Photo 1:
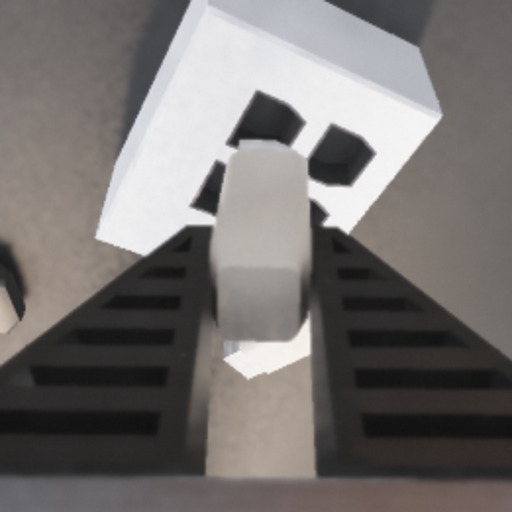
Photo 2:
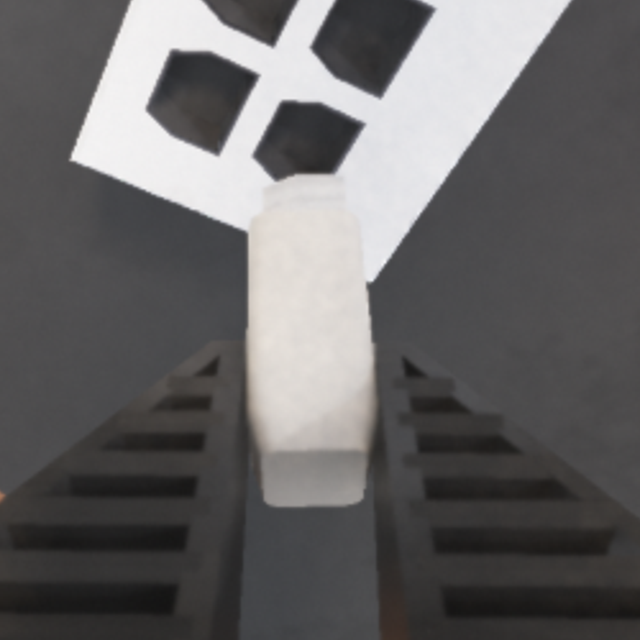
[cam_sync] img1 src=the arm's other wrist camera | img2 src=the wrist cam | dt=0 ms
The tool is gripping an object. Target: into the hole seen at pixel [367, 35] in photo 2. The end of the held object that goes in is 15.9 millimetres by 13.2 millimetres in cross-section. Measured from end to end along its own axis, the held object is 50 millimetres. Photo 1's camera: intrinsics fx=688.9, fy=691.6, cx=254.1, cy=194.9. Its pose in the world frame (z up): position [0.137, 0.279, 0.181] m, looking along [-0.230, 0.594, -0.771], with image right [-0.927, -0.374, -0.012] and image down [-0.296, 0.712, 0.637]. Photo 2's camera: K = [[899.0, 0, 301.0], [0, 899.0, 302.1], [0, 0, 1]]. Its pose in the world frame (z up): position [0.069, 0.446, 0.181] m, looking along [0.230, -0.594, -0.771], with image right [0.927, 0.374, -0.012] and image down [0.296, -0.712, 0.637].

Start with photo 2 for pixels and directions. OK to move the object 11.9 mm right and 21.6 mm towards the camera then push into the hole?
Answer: Not yet. Tilt the object's tail end 11° towards the camera, pivoting on its tip. Twist it 27° clockwise, as seen from its tail end. Then make that move, and push it straight in.

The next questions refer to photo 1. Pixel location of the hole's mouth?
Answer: (228, 193)

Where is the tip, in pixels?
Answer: (268, 171)

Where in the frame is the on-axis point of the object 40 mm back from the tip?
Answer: (261, 271)

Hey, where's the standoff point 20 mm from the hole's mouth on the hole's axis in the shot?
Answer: (224, 245)

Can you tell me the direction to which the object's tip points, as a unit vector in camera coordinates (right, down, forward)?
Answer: [0.05, -0.47, 0.88]

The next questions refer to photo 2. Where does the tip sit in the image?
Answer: (302, 210)

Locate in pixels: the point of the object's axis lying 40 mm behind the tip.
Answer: (311, 415)

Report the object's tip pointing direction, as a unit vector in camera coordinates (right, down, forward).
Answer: [-0.03, -0.78, 0.63]

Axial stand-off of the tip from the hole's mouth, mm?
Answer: 19.0 mm

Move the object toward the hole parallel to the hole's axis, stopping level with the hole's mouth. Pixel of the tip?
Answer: (303, 152)

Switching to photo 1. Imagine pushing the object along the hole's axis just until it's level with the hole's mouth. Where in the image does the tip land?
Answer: (268, 125)

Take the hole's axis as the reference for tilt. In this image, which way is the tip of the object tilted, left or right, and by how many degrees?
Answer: Right, 3 degrees
